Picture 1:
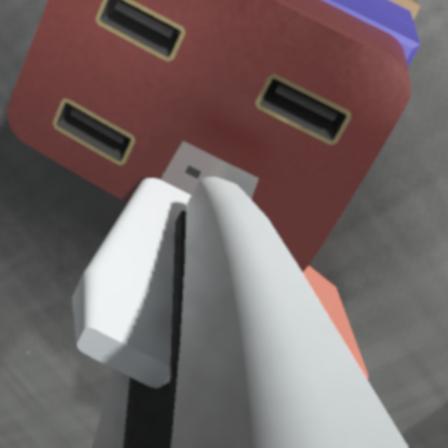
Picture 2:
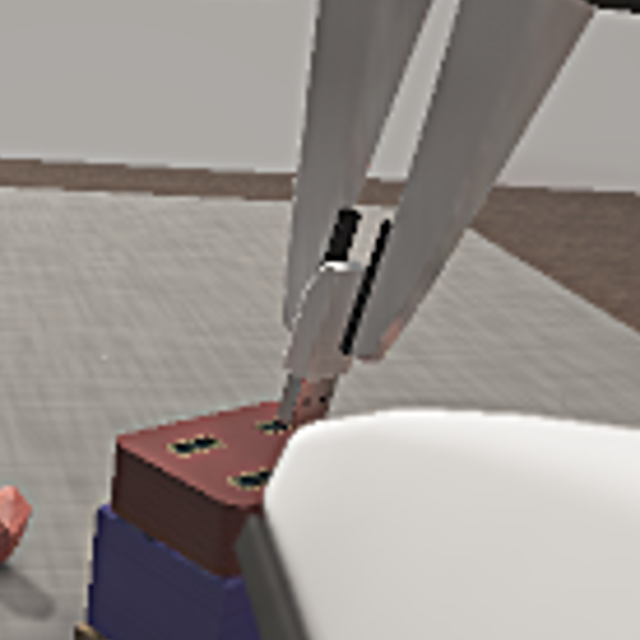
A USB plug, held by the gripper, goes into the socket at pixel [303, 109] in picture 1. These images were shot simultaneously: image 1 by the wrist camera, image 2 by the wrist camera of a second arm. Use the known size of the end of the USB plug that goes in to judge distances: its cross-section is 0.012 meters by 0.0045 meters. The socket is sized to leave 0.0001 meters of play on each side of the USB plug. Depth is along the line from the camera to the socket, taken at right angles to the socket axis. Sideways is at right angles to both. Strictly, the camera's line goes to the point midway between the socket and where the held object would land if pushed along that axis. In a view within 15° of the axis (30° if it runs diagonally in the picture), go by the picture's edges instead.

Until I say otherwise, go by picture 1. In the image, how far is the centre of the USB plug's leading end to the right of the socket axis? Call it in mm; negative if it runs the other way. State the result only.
-8.1
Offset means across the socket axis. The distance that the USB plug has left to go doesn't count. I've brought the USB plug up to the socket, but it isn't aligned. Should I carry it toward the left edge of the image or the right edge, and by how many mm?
The right edge, 8.1 mm
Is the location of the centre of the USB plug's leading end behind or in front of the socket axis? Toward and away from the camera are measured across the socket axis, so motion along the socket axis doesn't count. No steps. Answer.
behind
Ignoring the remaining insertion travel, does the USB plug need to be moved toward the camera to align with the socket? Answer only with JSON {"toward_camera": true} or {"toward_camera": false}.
{"toward_camera": true}
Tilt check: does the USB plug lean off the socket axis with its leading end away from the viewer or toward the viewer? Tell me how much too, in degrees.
toward, 9 degrees
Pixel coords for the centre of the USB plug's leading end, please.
(215, 170)
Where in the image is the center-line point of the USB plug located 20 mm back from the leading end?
(172, 258)
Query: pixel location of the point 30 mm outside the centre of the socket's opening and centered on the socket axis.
(274, 202)
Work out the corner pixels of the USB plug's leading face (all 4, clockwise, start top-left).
(182, 139), (259, 177), (246, 199), (171, 162)
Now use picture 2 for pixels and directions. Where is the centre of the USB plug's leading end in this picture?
(300, 418)
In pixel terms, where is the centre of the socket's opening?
(281, 424)
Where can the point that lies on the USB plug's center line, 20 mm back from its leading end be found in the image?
(325, 337)
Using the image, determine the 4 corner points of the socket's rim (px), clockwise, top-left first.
(255, 425), (292, 416), (306, 423), (270, 432)
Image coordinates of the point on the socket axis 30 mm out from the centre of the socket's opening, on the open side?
(298, 300)
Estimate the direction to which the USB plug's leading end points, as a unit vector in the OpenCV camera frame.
[-0.21, 0.89, 0.41]
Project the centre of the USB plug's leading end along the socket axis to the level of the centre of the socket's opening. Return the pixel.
(296, 448)
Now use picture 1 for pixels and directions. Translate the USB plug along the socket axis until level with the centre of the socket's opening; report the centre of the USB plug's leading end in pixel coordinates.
(225, 151)
